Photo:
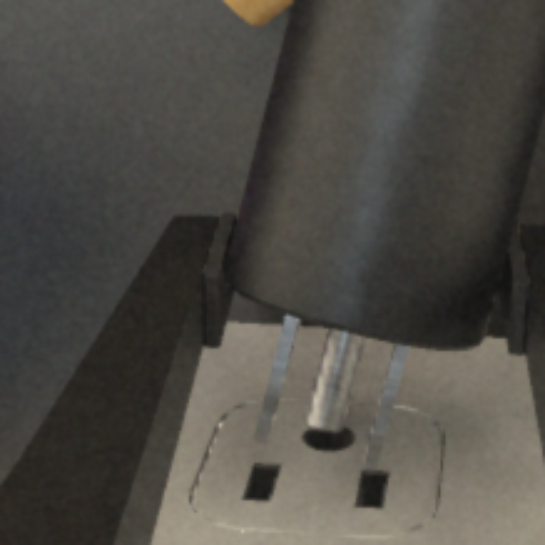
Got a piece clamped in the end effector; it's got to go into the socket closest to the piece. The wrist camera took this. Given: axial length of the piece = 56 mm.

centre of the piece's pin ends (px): x=319, y=440
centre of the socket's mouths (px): x=322, y=462
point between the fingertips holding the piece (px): x=368, y=249
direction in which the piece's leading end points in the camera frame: [-0.25, 0.97, 0.06]
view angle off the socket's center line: 60 deg
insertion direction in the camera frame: [-0.04, 0.94, 0.33]
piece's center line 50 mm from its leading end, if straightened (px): x=325, y=25
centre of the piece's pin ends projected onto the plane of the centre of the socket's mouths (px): x=318, y=460
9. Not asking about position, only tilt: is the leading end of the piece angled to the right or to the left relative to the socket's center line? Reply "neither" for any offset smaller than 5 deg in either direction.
left
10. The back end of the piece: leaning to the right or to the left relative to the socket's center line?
right
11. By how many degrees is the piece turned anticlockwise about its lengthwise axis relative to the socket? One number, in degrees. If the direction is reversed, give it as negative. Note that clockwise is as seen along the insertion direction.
1
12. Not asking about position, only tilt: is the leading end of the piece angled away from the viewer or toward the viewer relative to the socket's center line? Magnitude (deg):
toward, 15 deg
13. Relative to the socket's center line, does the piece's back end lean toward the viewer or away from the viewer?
away
